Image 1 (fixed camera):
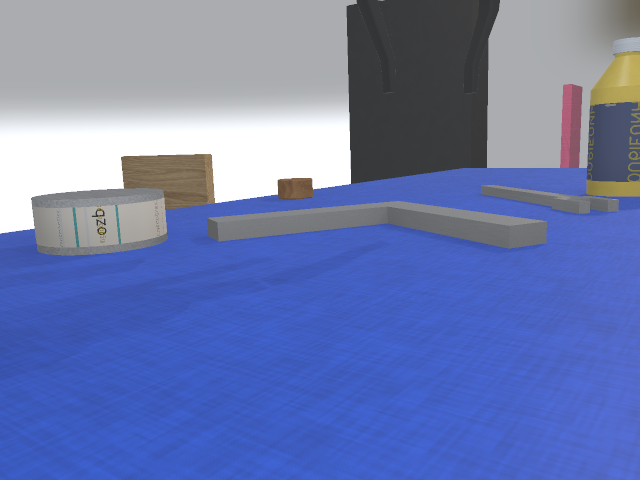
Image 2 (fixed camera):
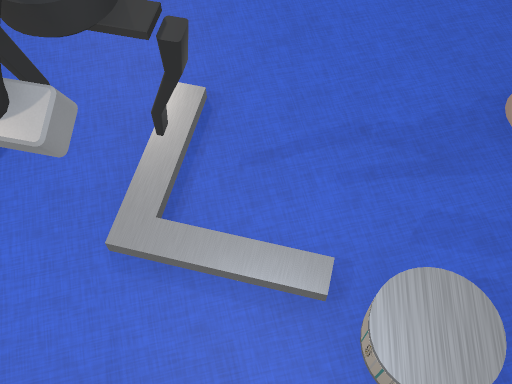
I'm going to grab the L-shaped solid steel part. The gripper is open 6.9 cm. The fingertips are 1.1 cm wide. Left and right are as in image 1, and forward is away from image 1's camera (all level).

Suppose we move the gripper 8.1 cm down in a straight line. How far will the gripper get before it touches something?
All the way
